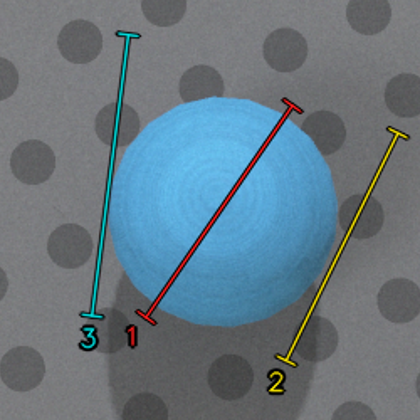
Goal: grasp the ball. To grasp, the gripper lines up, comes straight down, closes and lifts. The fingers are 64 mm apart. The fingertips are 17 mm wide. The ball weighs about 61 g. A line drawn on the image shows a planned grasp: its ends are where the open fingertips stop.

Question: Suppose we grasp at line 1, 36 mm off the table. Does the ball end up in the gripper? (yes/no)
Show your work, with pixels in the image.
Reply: Open fingertips: (146, 317) and (292, 105)
Way in: clear.
The fingers overlap it by 22 mm from their tips.
Width at the pads: 55 mm
Once gripped, the pads press on it about 10° from head-on.
Weight: about 61 g
Center of mass: (223, 212), 0 mm horizontally from the middle of where it's gripped
The pads can hold that.
Answer: yes
